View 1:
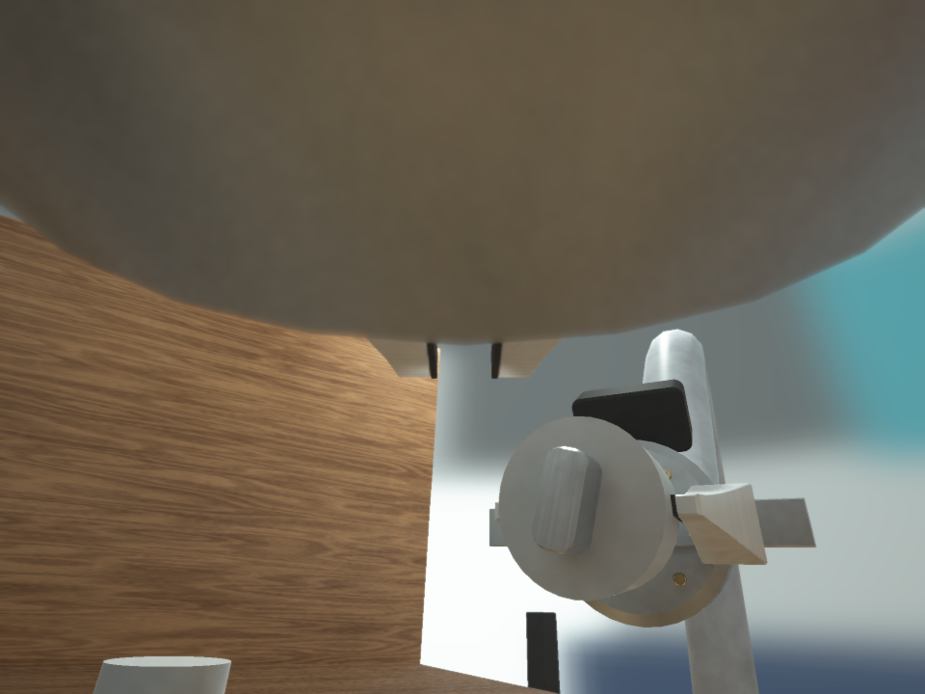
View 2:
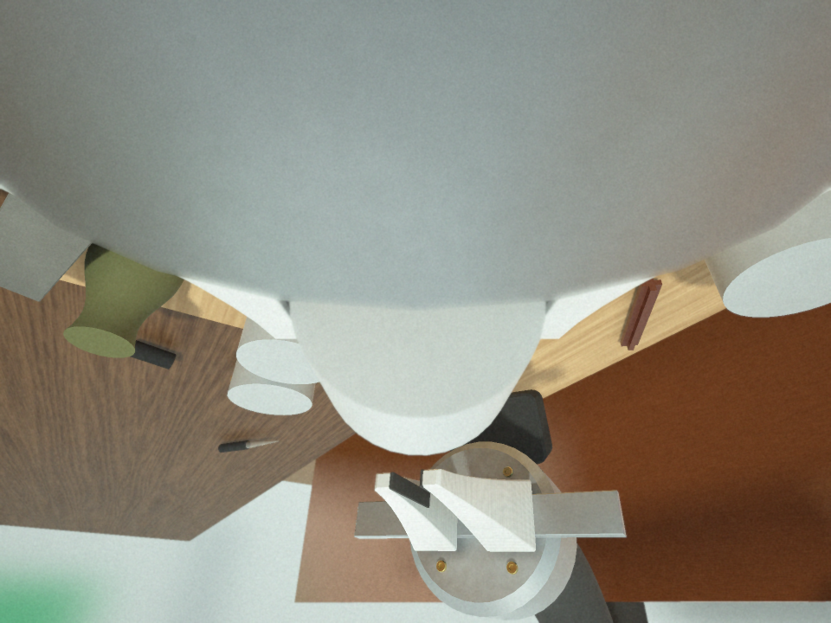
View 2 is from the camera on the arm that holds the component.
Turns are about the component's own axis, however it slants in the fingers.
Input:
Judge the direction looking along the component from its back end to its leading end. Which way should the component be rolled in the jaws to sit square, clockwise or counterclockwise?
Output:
clockwise
